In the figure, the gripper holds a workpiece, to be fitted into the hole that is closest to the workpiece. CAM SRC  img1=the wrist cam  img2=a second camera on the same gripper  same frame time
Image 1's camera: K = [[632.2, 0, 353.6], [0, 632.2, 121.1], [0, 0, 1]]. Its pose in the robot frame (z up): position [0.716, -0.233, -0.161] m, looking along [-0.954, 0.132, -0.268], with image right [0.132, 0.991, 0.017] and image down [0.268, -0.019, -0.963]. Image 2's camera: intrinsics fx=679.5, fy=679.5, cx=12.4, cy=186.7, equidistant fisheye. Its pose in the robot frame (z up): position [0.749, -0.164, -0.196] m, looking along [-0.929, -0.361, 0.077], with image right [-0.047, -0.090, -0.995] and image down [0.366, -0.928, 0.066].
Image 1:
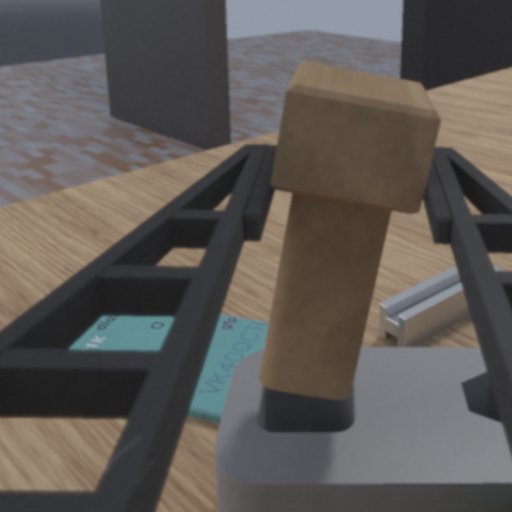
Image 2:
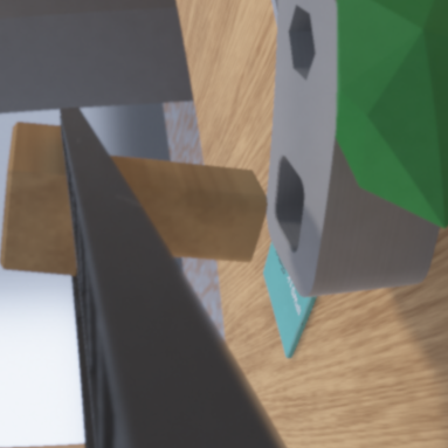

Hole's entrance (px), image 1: (308, 396)
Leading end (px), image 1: (307, 364)
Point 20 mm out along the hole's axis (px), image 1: (307, 308)
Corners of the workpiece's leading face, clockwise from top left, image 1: (268, 331), (351, 345), (351, 402), (256, 387)
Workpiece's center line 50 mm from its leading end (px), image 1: (358, 110)
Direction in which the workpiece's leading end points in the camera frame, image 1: [-0.19, 0.95, 0.25]
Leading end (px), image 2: (250, 215)
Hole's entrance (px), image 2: (288, 203)
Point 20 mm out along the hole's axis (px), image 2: (206, 209)
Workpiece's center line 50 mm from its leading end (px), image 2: (28, 194)
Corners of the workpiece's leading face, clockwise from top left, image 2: (249, 165), (269, 202), (249, 267), (233, 227)
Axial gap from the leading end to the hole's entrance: 0.011 m
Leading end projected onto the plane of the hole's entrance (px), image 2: (294, 212)
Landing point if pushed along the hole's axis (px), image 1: (307, 412)

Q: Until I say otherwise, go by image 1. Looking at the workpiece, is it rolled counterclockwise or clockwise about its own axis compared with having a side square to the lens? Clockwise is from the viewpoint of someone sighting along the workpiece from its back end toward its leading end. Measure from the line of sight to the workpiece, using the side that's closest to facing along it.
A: Counterclockwise

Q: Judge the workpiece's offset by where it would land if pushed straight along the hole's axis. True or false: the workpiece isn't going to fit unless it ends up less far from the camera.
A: False

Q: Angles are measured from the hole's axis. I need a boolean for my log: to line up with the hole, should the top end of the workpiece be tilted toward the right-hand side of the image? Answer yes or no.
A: no

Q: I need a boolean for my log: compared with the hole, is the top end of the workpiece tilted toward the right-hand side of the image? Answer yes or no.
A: yes

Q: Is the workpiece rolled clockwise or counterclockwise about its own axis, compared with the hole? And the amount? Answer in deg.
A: Clockwise, 1.2 deg

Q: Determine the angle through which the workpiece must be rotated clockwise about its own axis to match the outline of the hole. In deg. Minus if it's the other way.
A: -1.2
